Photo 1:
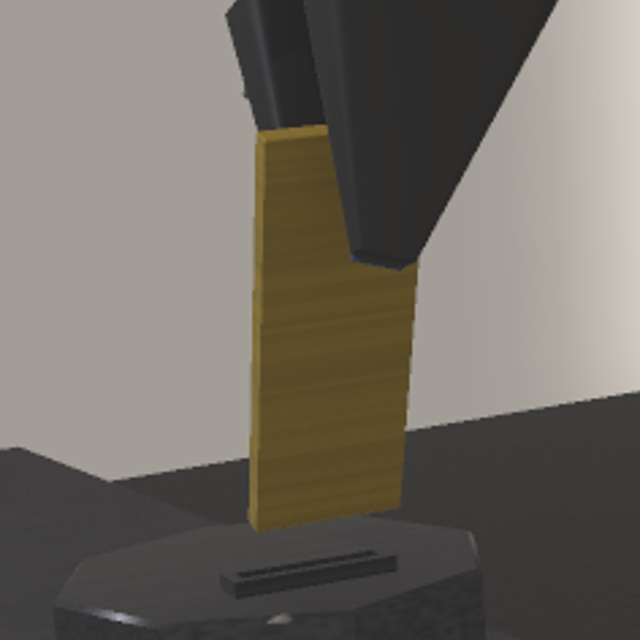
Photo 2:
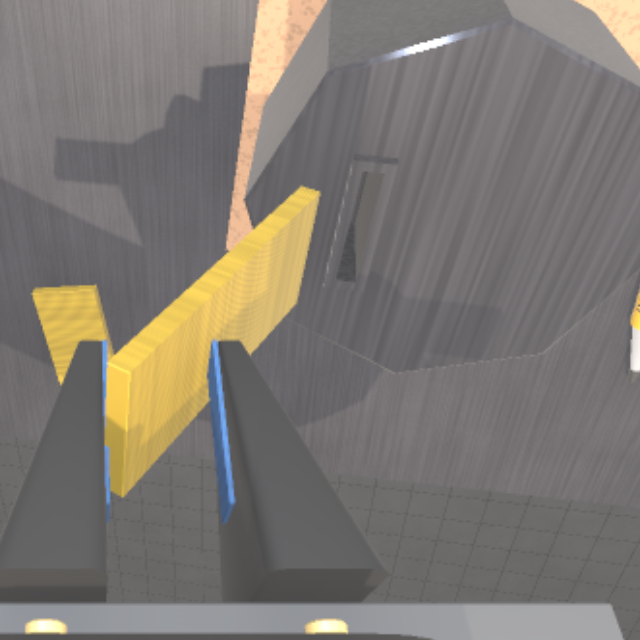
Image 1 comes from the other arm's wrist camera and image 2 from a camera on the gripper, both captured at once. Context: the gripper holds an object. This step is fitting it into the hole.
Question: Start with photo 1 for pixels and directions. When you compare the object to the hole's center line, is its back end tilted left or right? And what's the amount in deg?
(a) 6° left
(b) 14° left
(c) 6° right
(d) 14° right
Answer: c

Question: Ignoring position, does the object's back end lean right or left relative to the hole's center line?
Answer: right

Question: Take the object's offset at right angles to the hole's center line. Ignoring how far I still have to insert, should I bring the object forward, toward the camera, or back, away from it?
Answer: I should bring it back.

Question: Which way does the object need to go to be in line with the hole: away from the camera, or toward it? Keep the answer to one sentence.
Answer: It needs to go away from the camera.

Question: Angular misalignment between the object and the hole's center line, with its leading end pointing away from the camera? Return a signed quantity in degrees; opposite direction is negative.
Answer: 20

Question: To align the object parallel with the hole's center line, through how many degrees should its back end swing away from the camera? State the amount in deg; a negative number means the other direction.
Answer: 20
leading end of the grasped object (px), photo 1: [324, 514]
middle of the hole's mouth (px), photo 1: [308, 564]
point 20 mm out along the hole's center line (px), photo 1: [298, 450]
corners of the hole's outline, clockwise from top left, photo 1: [234, 573], [372, 550], [381, 554], [241, 578]
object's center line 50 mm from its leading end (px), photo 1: [338, 231]
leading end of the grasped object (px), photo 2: [299, 246]
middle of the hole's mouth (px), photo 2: [358, 229]
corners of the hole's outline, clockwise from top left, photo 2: [362, 171], [384, 173], [355, 282], [335, 279]
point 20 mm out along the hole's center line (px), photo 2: [360, 282]
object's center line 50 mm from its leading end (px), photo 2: [170, 377]
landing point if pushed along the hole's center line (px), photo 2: [301, 220]
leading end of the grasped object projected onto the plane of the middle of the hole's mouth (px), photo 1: [329, 577]
